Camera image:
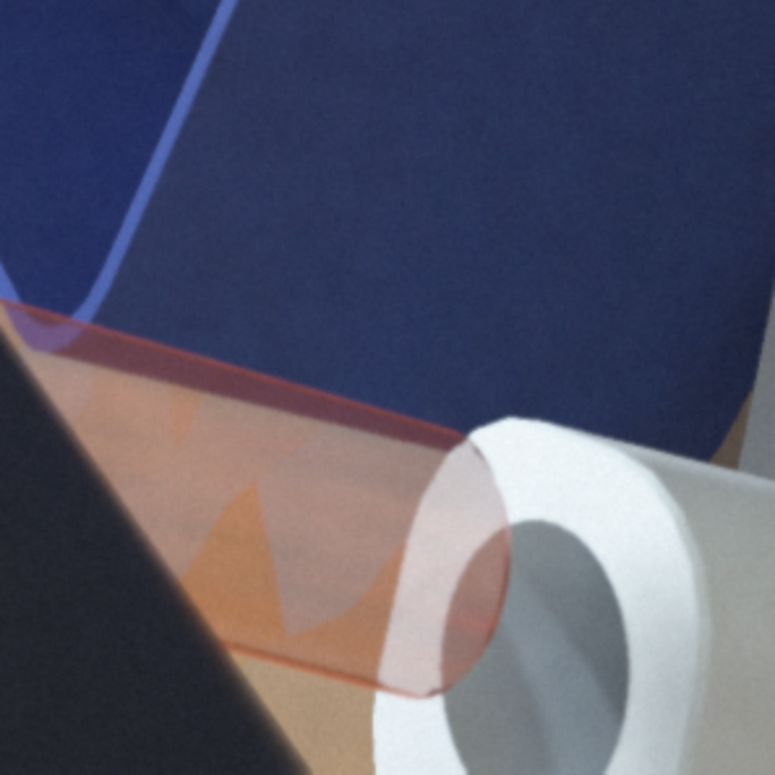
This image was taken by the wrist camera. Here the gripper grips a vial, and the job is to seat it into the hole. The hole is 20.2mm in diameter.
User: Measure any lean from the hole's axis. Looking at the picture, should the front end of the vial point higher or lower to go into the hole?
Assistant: higher
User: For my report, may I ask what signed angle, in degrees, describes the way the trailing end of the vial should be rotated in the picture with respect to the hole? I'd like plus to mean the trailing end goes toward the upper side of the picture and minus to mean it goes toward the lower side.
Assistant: -2°
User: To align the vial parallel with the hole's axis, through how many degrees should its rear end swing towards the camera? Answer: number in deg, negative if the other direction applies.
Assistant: 3
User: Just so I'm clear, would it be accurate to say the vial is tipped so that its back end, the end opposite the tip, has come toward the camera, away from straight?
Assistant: No
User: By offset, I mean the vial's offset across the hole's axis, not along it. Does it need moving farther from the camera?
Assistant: Yes.
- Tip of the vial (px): (438, 564)
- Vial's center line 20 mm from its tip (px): (177, 492)
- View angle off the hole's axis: 52°
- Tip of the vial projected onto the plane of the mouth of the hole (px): (568, 594)
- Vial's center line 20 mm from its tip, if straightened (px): (183, 506)
